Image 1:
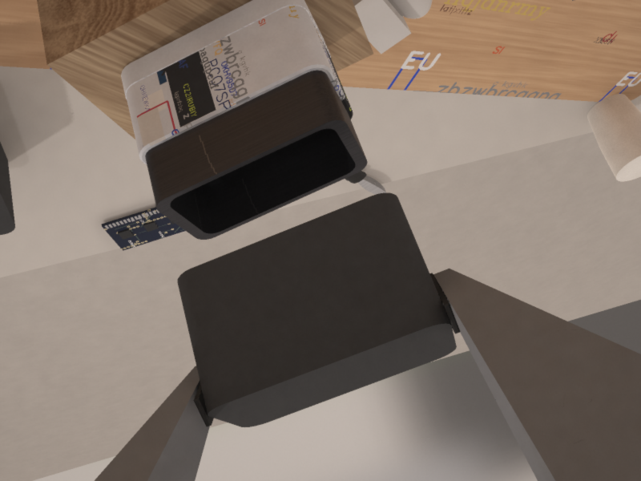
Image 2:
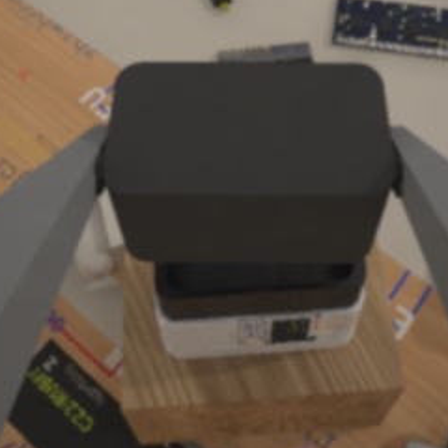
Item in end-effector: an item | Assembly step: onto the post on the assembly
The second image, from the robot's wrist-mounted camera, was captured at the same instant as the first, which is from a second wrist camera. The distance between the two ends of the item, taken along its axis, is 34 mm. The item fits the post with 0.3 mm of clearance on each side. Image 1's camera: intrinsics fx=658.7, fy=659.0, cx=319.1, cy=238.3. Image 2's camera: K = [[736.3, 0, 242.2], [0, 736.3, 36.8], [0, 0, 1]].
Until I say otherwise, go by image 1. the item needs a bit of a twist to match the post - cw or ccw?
ccw
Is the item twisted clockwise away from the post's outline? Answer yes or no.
Yes
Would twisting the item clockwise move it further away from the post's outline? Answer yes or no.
Yes
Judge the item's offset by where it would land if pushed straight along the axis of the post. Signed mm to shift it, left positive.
2 mm
